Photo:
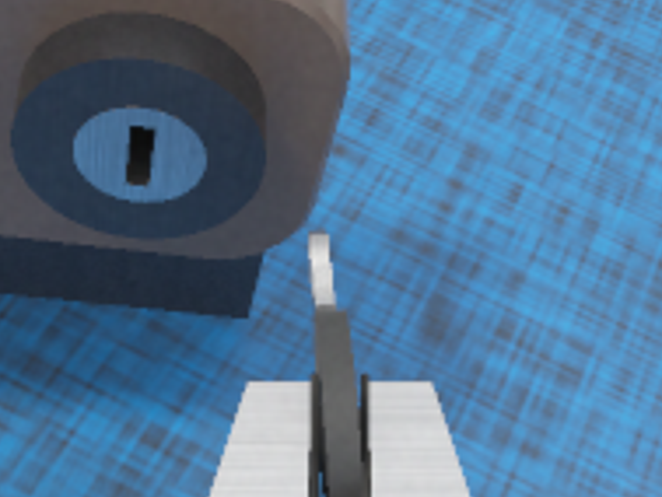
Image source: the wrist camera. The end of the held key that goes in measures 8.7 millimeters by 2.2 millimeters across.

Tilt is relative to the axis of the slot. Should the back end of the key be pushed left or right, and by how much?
Left, 1.7°
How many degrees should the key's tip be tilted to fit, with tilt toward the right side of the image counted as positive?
1.7°
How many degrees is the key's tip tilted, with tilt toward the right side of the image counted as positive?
-1.7°
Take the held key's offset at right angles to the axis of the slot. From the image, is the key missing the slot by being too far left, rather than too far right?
No
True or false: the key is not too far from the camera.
False
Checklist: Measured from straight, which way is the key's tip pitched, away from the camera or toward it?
The tip is pitched 11.1° away from the camera.
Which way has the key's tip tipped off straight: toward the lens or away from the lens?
Away from the lens, by 11.1°.
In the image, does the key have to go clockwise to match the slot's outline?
Yes.
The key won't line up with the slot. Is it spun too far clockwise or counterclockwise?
It's spun 12.2° too far counterclockwise.
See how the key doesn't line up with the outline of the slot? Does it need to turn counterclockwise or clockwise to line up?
clockwise
